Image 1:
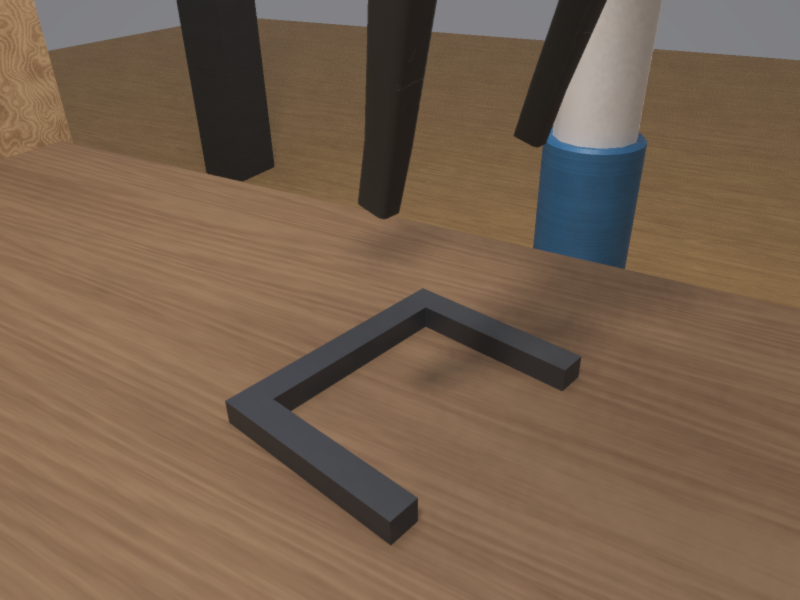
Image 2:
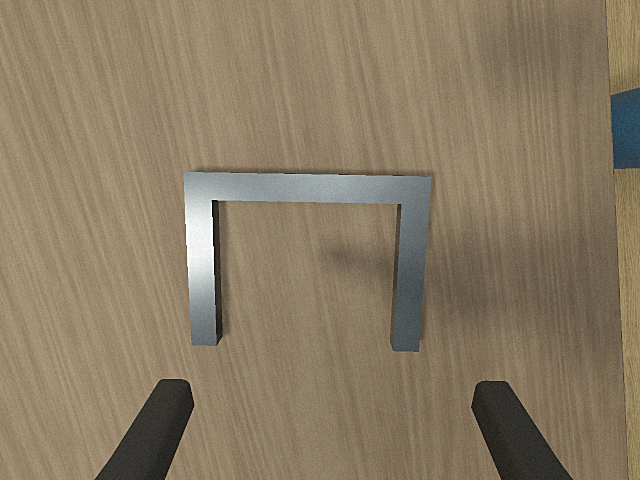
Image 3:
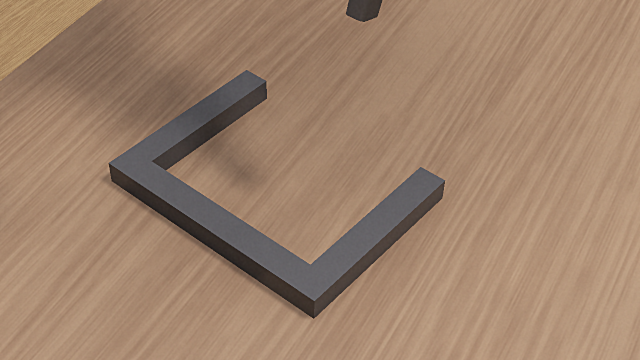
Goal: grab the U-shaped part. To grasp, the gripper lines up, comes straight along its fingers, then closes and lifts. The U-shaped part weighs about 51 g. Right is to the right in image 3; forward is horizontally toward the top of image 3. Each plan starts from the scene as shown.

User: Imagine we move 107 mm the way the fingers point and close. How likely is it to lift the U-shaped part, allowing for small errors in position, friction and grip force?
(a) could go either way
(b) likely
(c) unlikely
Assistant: c

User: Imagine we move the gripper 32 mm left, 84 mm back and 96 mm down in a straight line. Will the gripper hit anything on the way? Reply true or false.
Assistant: false

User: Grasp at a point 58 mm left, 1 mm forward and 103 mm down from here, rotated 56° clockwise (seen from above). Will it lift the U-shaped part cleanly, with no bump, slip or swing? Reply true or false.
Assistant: false

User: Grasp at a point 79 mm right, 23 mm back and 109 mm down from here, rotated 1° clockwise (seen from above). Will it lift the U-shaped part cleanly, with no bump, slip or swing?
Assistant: Yes.

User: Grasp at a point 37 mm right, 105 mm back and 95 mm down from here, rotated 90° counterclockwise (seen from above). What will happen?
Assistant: The fingers miss it, and close on air.

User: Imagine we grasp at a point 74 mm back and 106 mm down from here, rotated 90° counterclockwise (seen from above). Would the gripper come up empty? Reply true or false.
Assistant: false
